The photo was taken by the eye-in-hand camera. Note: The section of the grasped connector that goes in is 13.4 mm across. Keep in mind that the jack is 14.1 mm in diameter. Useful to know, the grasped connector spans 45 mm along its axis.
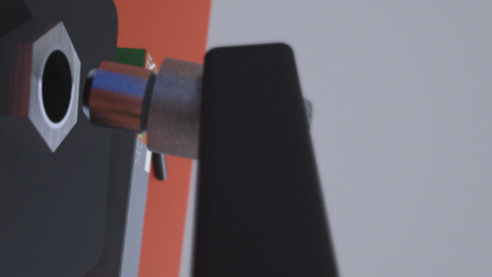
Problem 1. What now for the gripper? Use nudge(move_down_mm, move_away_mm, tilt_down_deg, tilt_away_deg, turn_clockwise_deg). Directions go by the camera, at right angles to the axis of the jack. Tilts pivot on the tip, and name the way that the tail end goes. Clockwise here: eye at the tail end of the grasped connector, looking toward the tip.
nudge(-0.5, -5.7, -7, -3, 0)
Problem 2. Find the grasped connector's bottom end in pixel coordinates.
(90, 91)
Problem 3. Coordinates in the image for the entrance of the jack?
(57, 86)
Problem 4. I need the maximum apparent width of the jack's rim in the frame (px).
74 px
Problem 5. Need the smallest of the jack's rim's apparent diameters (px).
31 px
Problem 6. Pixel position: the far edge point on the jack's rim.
(71, 87)
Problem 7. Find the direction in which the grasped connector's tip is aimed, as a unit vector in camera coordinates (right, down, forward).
[-0.98, -0.19, -0.03]
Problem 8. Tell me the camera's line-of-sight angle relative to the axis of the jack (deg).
67 degrees
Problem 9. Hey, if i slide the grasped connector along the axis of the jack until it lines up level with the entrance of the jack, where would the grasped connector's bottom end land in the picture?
(69, 90)
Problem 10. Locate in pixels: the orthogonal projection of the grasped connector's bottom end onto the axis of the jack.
(80, 88)
